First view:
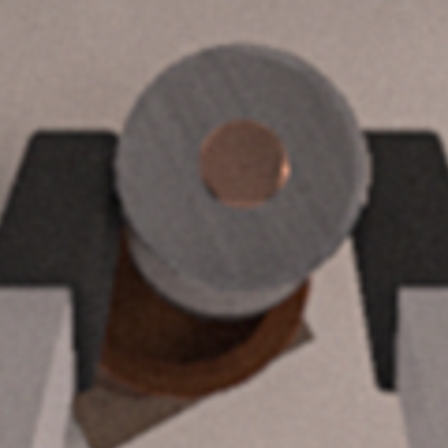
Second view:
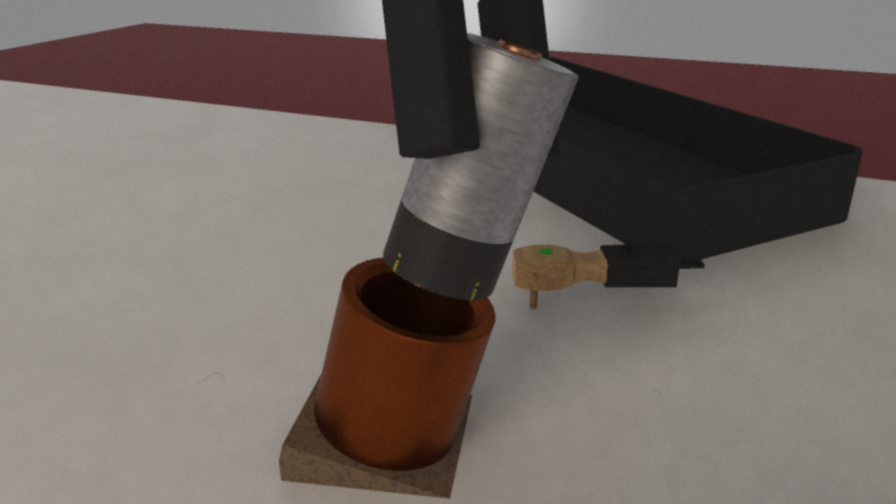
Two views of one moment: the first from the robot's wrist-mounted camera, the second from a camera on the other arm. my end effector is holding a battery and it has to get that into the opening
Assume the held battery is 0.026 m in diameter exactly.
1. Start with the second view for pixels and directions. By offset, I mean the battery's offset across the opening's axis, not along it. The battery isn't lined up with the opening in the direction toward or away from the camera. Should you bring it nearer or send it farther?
Farther

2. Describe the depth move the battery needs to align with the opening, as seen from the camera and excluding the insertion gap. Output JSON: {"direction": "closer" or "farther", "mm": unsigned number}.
{"direction": "farther", "mm": 5}

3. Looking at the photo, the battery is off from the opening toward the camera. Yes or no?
Yes

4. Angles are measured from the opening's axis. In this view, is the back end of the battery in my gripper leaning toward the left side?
No

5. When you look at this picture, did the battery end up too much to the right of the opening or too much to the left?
right

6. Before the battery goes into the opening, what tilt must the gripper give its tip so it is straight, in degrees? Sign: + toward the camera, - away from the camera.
-7°
